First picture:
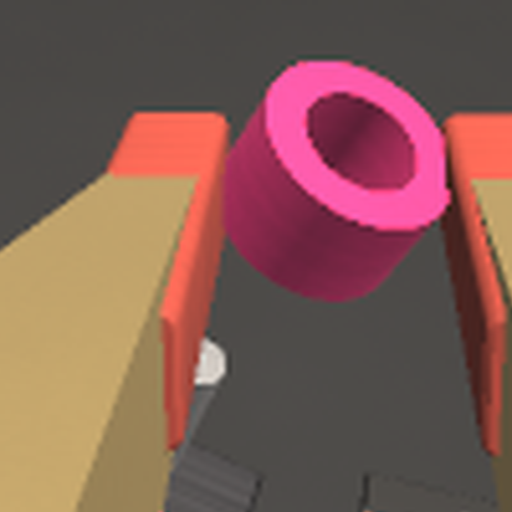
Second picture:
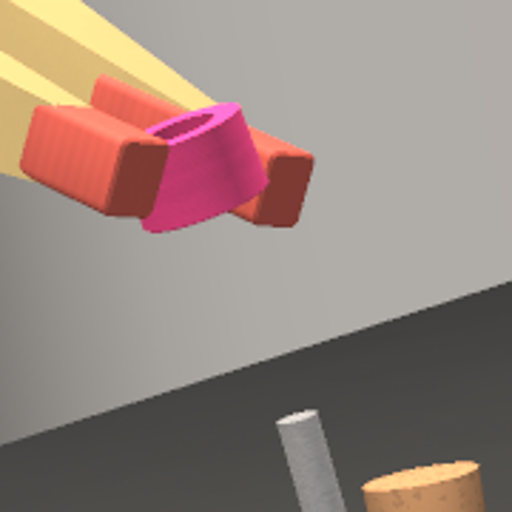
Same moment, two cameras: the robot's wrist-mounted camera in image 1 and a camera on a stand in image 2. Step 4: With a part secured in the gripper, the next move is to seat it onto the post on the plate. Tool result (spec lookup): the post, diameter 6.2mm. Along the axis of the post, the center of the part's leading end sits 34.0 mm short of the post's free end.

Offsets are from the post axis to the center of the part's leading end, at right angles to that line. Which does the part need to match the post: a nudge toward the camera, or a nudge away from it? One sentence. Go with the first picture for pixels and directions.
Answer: It needs a nudge away from the camera.
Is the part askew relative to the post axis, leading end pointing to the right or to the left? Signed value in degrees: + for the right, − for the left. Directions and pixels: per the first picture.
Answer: -6
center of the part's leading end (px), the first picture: [305, 216]
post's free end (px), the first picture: [200, 361]
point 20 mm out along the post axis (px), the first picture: [249, 263]
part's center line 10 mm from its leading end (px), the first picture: [350, 156]
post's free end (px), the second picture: [297, 417]
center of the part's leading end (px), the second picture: [206, 206]
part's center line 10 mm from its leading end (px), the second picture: [182, 144]
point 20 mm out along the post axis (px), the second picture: [259, 289]
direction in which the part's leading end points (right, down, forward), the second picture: [0.34, 0.92, 0.18]
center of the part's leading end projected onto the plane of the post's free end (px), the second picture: [269, 423]
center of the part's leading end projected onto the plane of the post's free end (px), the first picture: [214, 393]
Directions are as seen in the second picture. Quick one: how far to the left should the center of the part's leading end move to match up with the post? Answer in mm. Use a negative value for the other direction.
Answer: -4
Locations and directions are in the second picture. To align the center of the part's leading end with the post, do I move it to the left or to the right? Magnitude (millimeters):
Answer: 4 mm right
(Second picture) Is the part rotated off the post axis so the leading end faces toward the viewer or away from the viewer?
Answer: away
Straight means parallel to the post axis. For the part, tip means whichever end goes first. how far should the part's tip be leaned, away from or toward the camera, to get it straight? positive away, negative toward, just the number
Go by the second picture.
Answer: -5°
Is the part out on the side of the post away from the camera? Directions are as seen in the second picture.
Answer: Yes
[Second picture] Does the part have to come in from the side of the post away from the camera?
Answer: Yes
